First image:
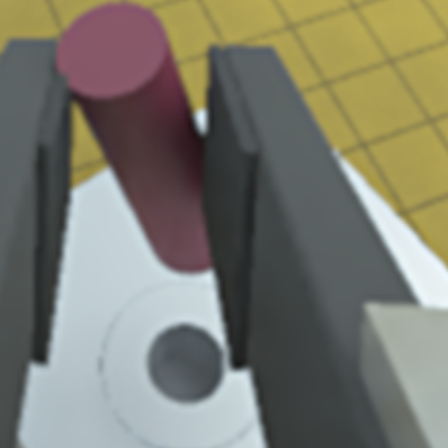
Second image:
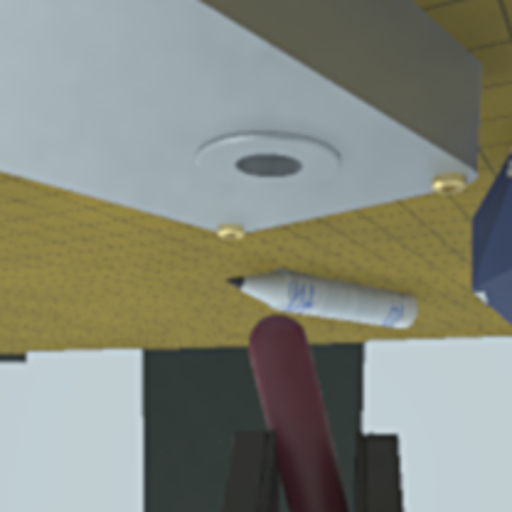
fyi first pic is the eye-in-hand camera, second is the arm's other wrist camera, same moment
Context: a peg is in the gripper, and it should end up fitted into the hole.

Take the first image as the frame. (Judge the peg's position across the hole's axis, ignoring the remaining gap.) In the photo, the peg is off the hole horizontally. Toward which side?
The left side

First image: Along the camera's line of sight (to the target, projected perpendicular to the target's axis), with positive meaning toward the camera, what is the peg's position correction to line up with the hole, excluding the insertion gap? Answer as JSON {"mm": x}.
{"mm": 6.7}

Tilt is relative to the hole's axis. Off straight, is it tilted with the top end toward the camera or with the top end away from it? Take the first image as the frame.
Top toward

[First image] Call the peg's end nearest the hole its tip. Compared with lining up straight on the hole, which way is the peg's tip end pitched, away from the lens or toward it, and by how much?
Away from the lens, 4°
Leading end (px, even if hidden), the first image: [198, 248]
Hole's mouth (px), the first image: [186, 362]
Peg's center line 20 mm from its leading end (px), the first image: [168, 179]
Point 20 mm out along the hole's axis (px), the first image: [196, 311]
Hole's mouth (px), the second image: [268, 166]
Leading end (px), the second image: [271, 315]
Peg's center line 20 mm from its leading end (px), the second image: [296, 419]
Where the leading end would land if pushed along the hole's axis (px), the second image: [272, 179]
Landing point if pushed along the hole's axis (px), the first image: [185, 317]

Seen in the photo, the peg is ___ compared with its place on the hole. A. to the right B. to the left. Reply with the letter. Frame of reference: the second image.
A
